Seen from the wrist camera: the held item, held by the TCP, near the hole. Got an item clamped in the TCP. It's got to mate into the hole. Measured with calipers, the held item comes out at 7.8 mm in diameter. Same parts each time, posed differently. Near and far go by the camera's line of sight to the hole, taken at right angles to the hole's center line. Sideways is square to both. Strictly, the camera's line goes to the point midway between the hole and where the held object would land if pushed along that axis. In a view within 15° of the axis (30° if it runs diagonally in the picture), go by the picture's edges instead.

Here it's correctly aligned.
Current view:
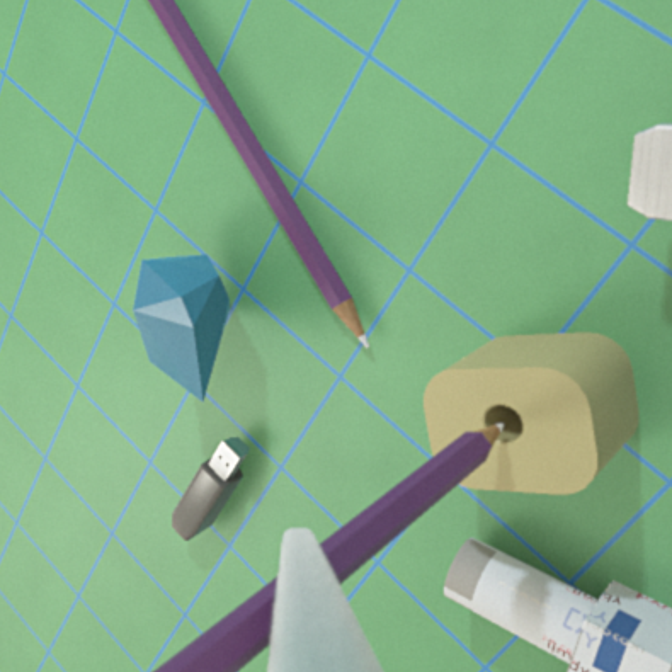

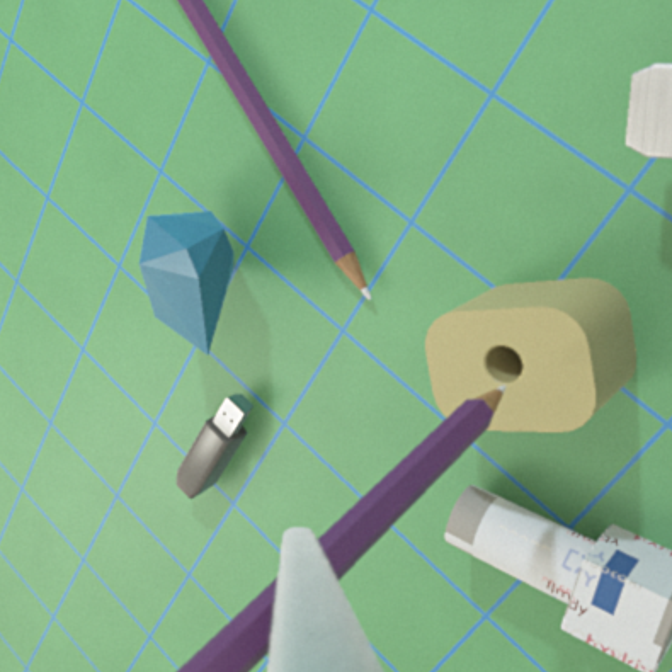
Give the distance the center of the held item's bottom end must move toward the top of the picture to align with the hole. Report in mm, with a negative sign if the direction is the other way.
2.0
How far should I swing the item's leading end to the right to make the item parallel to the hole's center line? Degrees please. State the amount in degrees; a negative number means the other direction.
0
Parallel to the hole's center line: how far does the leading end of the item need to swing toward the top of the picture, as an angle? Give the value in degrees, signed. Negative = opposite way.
-6
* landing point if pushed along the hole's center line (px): (518, 376)

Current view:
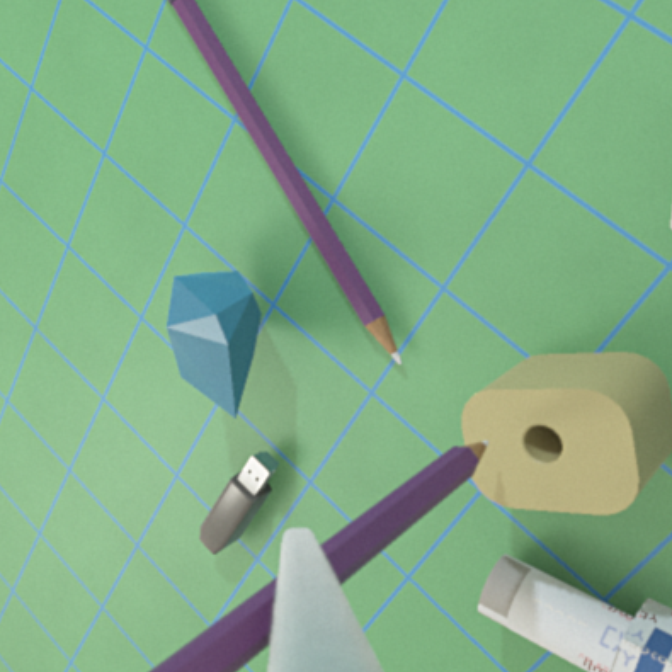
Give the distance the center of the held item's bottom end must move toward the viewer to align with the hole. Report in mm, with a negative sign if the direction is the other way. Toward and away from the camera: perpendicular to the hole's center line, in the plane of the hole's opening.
6.6
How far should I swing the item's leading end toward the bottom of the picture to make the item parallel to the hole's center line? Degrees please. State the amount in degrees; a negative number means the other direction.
0
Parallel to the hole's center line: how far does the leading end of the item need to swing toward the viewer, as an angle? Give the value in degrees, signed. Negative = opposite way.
4
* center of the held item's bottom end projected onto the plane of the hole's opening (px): (498, 432)

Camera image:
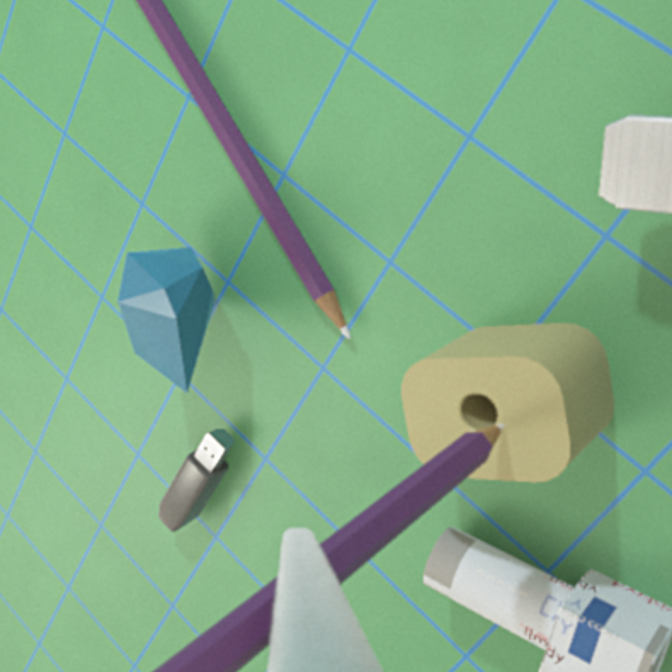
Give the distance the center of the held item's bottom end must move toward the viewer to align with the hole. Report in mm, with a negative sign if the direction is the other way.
-3.0
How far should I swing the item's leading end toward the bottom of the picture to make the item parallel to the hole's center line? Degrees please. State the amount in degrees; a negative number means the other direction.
0
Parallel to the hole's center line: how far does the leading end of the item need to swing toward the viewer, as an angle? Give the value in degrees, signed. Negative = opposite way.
0
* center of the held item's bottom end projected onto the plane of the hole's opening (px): (503, 425)

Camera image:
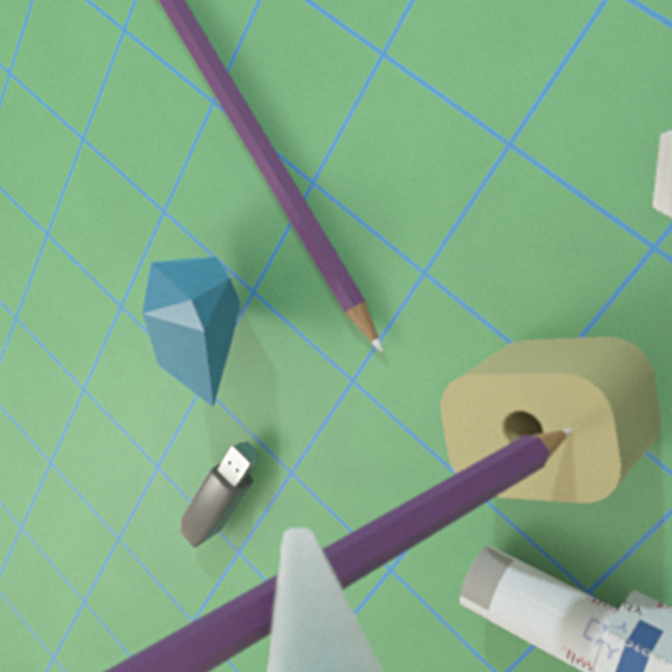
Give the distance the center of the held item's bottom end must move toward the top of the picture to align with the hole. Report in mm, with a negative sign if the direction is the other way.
-3.5
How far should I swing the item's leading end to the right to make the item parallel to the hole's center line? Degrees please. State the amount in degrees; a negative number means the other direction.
-11
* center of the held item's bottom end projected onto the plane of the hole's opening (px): (571, 429)

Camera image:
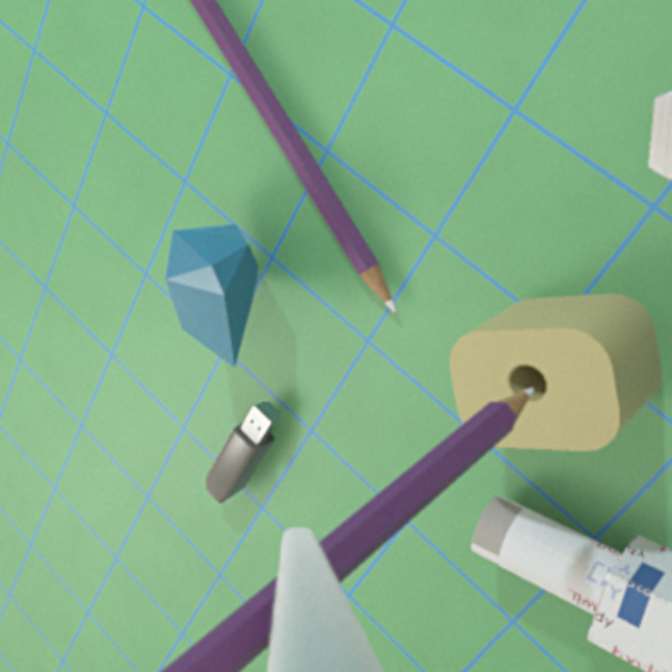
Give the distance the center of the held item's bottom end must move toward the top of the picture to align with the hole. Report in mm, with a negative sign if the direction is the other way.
-4.9
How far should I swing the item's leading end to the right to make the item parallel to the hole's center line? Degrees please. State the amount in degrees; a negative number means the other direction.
-3
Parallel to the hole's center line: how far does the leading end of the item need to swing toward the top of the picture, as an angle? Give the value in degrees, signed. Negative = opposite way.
-5
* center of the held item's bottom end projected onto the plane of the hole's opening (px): (554, 371)

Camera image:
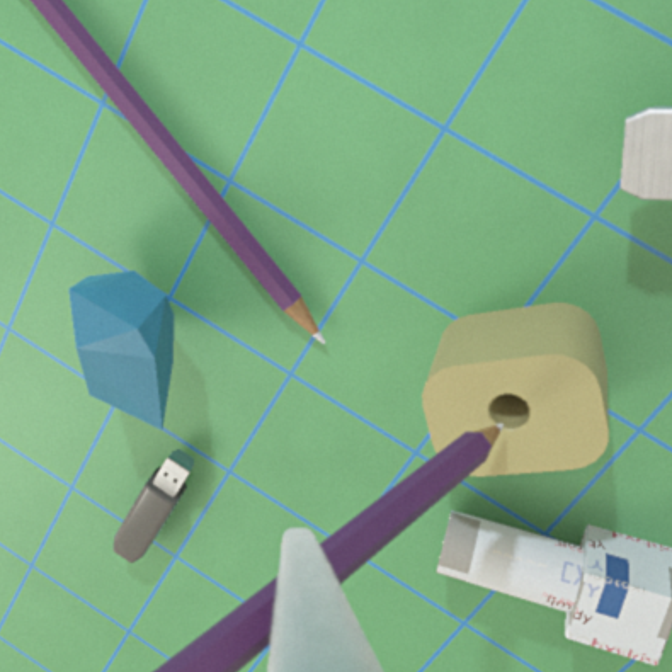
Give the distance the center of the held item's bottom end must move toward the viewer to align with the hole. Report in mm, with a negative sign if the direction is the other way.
1.4
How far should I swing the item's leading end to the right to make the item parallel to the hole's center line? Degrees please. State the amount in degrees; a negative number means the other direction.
-19
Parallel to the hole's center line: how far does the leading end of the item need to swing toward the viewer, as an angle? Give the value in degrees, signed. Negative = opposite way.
5
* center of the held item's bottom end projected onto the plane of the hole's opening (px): (503, 416)
